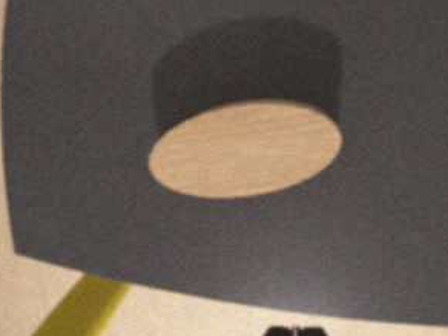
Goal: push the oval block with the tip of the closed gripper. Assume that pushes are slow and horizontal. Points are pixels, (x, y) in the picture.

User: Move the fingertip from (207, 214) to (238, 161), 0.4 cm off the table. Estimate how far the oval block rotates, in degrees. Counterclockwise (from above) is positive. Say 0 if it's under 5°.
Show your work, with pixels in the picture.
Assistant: In the picture, it goes mostly up.
The center of mass is at (243, 147).
The push's line passes through the center of mass.
Pushing up, through the center of mass, slides it with almost no turn.
Answer: 0
